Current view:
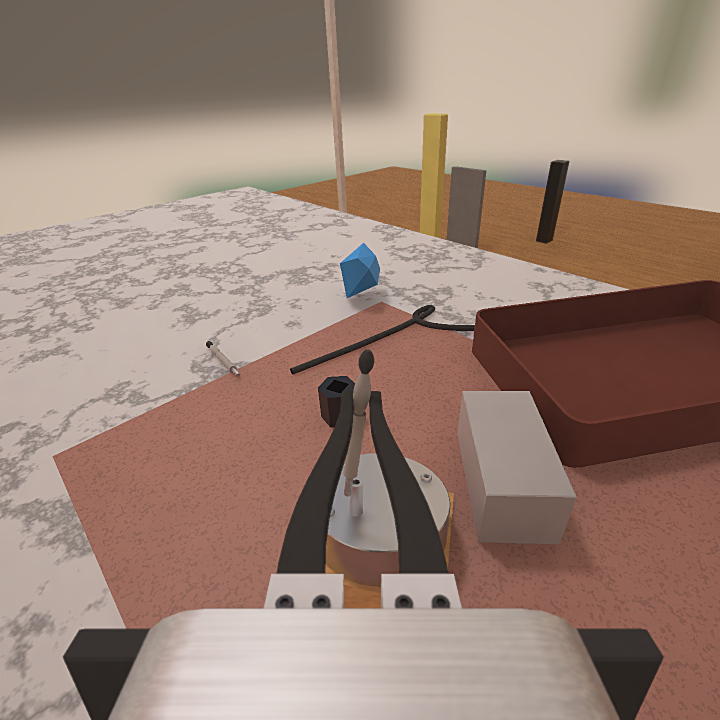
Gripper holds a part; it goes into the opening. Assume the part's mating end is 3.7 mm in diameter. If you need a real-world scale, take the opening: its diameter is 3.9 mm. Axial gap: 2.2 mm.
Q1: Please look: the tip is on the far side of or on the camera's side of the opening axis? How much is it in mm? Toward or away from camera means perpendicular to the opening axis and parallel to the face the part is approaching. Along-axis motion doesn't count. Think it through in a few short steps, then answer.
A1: Tip at x=347, y=493, opening at x=356, y=482
Gap along the axis ≈ 2.2 mm
Pushed straight in, it lands at x=347, y=497
Its miss has a component of 15.4 px towards the camera
Scale that way ≈ 1.39 px/mm
Offset = 15.4 / 1.39 = 11.1 mm
Final answer: camera's side, 11.1 mm

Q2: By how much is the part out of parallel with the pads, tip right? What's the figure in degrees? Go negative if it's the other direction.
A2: -7

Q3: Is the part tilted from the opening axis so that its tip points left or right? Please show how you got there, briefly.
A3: Tip at x=347, y=493
50 mm back along its center line: x=360, y=403
If it were straight, that would be at x=346, y=403
The difference has a component of 14.3 px right
At about 2.31 px/mm, that's 14.3 / 2.31 = 6.2 mm
Its rear end leans asin(6.2 / 50) = 7° that way, so its tip points left
Final answer: left

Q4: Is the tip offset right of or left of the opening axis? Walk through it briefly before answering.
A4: Tip at x=347, y=493, opening at x=356, y=482
Gap along the axis ≈ 2.2 mm
Pushed straight in, it lands at x=347, y=497
Its miss has a component of 8.7 px left
Scale that way ≈ 2.02 px/mm
Offset = 8.7 / 2.02 = 4.3 mm
Final answer: left

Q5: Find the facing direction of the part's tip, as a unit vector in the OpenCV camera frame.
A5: [-0.12, 0.91, 0.40]

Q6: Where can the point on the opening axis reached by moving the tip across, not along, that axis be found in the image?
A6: x=356, y=478
